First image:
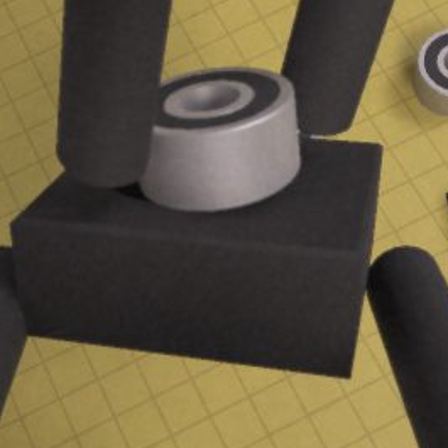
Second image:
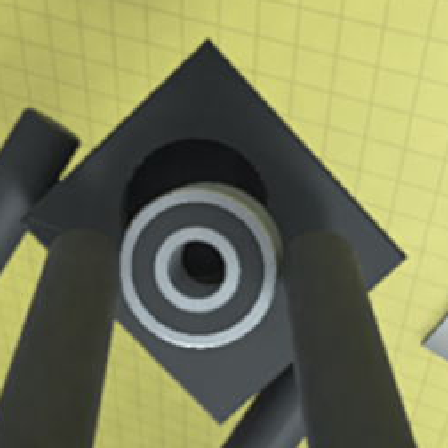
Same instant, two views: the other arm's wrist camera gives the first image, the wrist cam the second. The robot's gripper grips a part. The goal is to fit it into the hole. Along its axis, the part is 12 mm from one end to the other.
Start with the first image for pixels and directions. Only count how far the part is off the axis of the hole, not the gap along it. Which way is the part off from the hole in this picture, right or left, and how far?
Right, 5.7 mm
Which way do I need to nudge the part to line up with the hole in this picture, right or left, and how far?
Left, 5.7 mm
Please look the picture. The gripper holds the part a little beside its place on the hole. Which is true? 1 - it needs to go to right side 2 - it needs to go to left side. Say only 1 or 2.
2
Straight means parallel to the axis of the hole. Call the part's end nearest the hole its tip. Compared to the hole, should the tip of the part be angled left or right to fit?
Left.
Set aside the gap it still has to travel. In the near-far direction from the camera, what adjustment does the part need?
Move it farther from the camera.
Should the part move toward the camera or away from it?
away
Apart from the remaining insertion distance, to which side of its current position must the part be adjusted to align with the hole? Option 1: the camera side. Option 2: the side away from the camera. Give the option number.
2
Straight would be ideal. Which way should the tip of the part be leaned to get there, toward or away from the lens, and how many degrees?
Toward the lens, 5.1°
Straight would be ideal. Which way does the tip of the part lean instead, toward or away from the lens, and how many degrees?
Away from the lens, 5.1°
